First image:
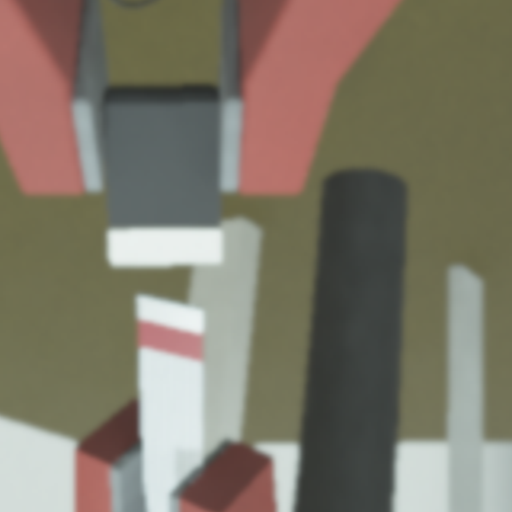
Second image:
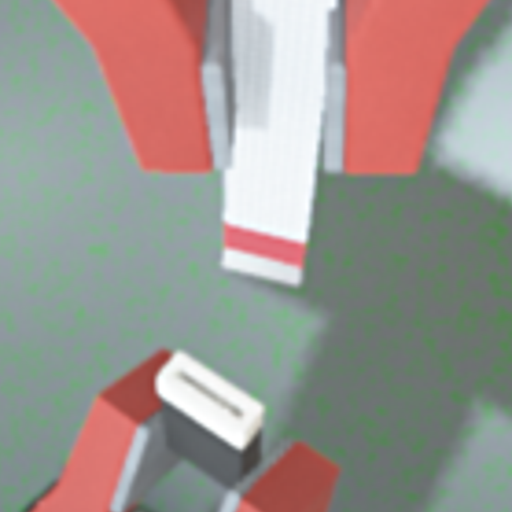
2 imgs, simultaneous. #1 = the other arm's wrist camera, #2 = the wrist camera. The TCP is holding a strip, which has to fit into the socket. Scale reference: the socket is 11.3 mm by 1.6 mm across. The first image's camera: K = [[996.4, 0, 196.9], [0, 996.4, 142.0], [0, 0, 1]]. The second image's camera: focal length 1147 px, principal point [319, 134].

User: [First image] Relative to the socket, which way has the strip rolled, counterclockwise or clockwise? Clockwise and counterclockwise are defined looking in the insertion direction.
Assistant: counterclockwise

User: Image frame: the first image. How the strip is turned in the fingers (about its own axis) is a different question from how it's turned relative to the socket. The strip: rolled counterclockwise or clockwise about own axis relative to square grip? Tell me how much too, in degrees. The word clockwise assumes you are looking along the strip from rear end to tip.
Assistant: 13.8 degrees clockwise

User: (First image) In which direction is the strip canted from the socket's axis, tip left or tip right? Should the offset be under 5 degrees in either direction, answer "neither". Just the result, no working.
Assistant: neither

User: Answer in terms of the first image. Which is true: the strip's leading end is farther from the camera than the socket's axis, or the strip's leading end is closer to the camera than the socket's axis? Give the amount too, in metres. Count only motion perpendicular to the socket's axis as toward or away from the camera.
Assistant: 0.0113 m farther

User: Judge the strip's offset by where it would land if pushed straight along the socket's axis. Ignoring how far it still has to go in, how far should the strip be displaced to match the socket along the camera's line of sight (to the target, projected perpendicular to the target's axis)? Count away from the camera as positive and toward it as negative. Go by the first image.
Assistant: -11.3 mm
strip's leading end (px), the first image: [170, 302]
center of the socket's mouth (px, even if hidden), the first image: [166, 253]
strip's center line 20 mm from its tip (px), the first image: [171, 402]
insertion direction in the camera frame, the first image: [-0.02, -0.89, -0.45]
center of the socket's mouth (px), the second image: [209, 391]
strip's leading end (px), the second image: [261, 273]
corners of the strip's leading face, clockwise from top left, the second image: [224, 262], [300, 281], [298, 285], [223, 265]
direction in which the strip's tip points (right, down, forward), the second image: [-0.08, 0.64, 0.77]
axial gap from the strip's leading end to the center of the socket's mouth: 0.0162 m
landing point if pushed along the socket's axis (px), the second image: [259, 334]
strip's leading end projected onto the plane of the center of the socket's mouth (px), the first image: [167, 210]
